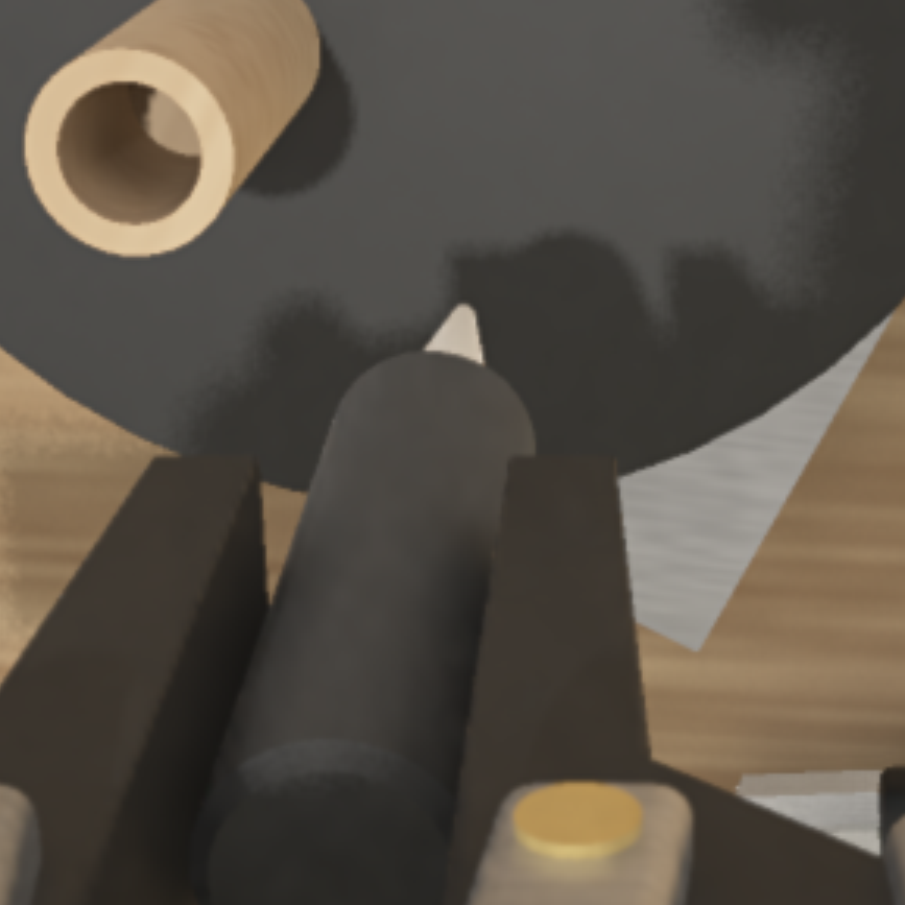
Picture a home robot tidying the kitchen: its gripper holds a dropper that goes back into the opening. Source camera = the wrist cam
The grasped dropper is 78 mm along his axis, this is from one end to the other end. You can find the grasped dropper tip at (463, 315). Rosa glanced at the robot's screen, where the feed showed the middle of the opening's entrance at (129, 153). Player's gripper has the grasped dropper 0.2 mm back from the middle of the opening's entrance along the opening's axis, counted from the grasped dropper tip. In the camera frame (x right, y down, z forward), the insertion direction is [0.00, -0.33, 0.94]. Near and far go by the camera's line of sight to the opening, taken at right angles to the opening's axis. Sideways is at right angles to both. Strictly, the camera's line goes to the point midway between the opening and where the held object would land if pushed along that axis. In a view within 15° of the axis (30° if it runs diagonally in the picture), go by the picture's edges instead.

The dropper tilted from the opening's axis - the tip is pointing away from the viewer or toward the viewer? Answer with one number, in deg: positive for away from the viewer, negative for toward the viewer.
-2.8
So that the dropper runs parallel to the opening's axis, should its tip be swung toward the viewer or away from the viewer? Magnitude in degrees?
2.8° away
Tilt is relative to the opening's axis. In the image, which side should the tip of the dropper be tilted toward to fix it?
Right
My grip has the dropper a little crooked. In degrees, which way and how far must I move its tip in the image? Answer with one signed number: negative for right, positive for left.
-1.9°
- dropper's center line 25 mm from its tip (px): (434, 440)
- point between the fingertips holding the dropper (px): (392, 648)
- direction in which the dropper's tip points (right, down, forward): [0.00, -0.39, 0.92]
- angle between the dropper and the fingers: 0.0°
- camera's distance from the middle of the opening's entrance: 18.4 cm
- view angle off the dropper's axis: 18.6°
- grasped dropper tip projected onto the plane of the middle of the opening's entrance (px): (463, 315)
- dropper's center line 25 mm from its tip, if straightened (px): (433, 417)
